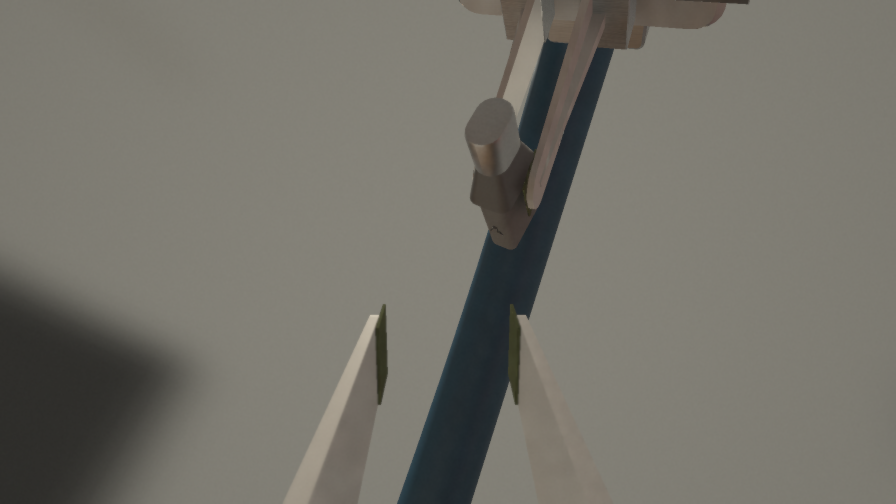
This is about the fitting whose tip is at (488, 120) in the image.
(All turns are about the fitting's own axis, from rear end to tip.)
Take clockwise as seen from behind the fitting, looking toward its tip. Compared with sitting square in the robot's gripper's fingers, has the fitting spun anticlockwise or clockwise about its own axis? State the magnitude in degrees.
Anticlockwise, 10.8°
